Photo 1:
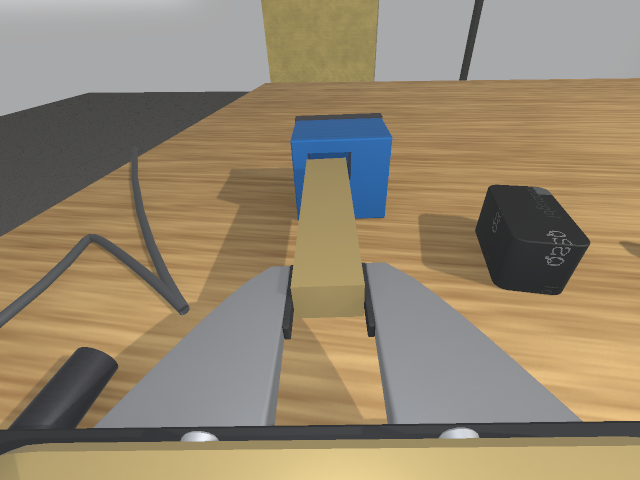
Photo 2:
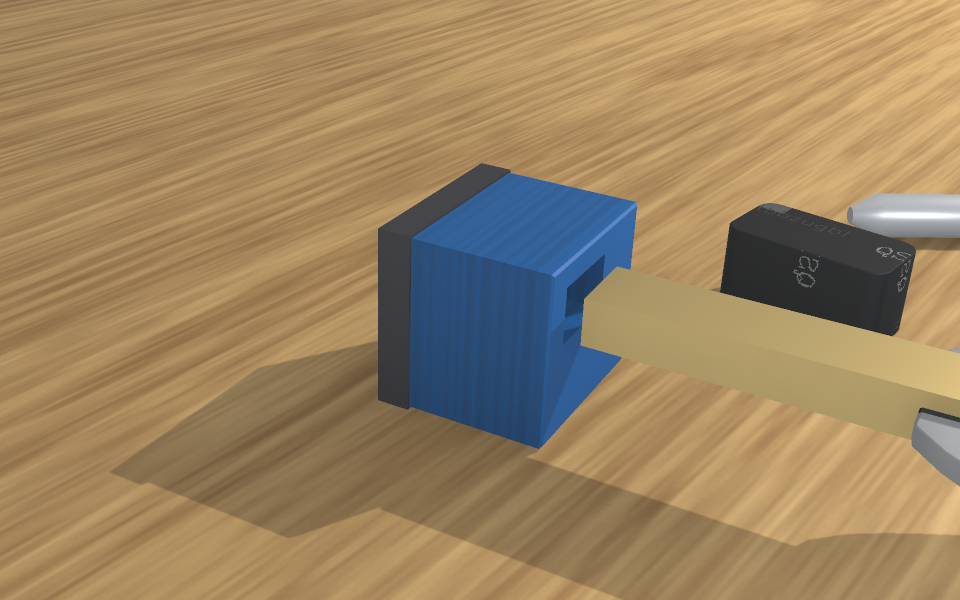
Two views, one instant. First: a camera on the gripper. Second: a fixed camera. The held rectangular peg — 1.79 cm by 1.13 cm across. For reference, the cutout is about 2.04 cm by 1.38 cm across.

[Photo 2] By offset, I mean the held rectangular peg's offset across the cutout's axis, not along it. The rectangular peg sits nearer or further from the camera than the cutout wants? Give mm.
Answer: Nearer, 1 mm.
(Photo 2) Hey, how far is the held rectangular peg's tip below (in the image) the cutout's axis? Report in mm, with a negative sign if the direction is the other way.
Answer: 1
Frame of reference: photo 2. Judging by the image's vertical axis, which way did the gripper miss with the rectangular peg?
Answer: Down
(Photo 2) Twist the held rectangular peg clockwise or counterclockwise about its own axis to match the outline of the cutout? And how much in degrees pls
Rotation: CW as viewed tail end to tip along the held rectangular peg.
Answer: clockwise, 1°
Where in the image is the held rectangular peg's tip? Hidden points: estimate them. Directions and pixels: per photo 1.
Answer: (326, 170)
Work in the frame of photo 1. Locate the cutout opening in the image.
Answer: (329, 166)
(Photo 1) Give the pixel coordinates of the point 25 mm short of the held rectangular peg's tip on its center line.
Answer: (327, 195)
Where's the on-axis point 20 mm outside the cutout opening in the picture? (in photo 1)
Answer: (330, 185)
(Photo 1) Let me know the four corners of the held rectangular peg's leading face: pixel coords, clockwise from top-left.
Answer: (306, 159), (345, 157), (346, 180), (308, 182)
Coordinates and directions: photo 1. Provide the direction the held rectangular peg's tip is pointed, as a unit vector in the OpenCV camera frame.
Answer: [0.01, -0.59, 0.81]
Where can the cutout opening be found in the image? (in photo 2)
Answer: (584, 298)
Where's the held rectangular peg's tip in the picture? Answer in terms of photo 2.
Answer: (599, 305)
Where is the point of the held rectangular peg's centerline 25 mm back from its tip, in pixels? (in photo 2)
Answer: (708, 334)
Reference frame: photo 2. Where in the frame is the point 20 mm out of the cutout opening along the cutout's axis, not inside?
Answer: (669, 321)
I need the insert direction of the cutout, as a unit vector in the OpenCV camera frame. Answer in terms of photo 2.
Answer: [-0.88, -0.25, 0.41]
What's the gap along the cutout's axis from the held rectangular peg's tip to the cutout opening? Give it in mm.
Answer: 4 mm
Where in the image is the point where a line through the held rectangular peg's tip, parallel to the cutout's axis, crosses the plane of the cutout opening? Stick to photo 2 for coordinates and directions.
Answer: (581, 300)
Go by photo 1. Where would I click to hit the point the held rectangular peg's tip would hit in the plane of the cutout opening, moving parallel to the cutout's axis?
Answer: (326, 166)
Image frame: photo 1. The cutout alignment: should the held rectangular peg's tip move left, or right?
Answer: right
